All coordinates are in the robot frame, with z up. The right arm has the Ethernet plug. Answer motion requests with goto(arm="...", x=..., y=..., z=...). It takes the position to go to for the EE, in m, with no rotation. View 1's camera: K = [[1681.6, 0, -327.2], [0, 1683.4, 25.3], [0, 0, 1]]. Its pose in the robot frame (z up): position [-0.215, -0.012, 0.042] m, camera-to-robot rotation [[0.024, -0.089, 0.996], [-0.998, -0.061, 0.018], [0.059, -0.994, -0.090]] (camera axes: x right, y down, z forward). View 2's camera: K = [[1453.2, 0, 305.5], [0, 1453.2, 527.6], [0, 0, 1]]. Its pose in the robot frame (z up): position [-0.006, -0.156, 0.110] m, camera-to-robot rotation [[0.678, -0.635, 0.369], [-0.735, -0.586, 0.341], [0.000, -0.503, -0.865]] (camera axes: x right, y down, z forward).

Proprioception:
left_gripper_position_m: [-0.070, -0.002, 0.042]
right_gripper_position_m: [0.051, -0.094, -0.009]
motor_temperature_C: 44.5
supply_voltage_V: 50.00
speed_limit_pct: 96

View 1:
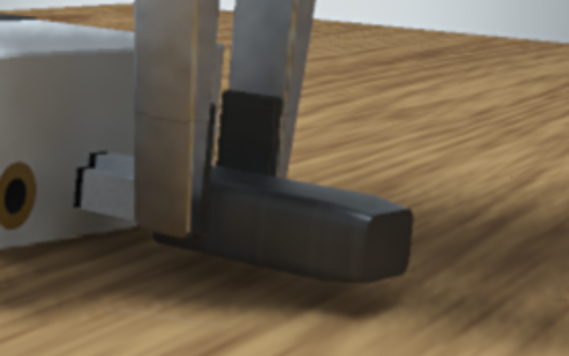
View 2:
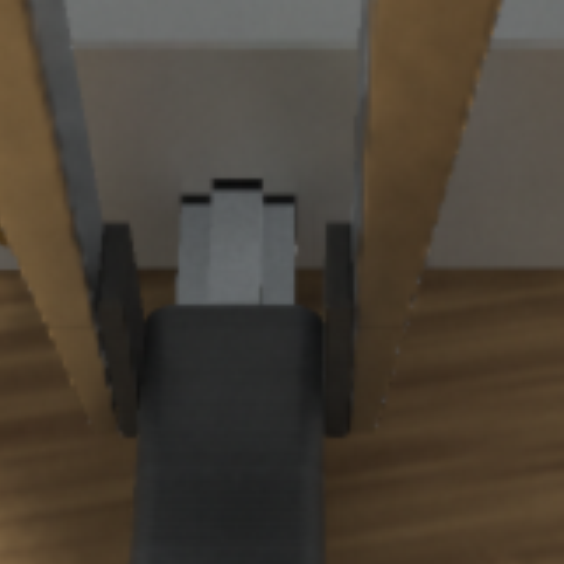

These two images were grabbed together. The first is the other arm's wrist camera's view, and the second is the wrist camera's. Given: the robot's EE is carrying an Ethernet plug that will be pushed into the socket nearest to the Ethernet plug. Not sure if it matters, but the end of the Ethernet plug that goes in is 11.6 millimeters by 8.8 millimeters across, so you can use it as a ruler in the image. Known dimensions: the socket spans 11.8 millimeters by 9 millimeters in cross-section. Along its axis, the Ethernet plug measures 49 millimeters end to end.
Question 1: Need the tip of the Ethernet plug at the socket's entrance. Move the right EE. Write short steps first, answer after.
Now at [0.051, -0.094, -0.009]
Move by [0.001, 0.001, 0.000]
x: 0.051 + 0.001 = 0.052
y: -0.094 + 0.001 = -0.093
z: -0.009 + 0.000 = -0.009
=> goto(arm="right", x=0.052, y=-0.093, z=-0.009)
